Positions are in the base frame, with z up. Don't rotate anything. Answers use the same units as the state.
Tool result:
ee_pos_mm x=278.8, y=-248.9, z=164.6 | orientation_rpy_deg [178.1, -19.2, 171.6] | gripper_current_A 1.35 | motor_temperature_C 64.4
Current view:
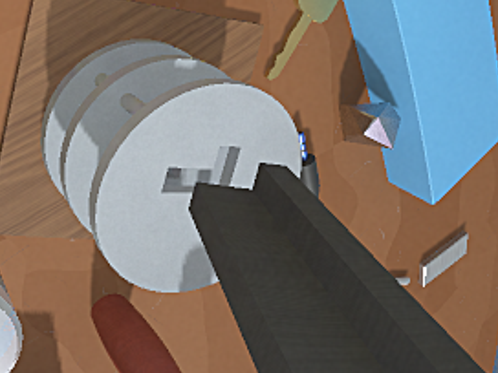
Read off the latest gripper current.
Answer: 1.35 A
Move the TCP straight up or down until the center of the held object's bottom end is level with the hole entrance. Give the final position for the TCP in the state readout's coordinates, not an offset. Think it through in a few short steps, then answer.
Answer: Now at x=278.8, y=-248.9, z=164.6
Move by x=0.0, y=0.0, z=-22.8
x: 278.8 + 0.0 = 278.8
y: -248.9 + 0.0 = -248.9
z: 164.6 - 22.8 = 141.8
=> x=278.8, y=-248.9, z=141.8
